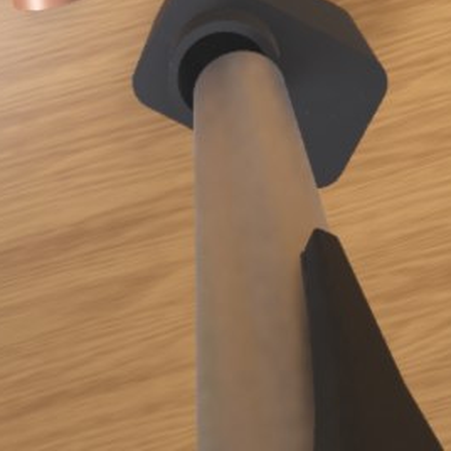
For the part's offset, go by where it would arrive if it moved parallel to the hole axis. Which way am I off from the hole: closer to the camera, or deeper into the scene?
Deeper into the scene.
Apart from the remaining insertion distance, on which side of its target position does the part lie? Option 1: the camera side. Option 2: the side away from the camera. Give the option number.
2
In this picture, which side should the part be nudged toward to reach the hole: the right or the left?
It should be nudged toward the left.
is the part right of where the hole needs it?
yes
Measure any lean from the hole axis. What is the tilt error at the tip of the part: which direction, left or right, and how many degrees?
Left, 5°
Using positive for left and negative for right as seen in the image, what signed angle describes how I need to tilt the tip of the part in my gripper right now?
-5°
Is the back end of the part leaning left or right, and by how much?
Right, 5°
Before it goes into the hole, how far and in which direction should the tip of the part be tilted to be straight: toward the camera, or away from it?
6° away from the camera
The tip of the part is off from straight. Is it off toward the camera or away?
toward
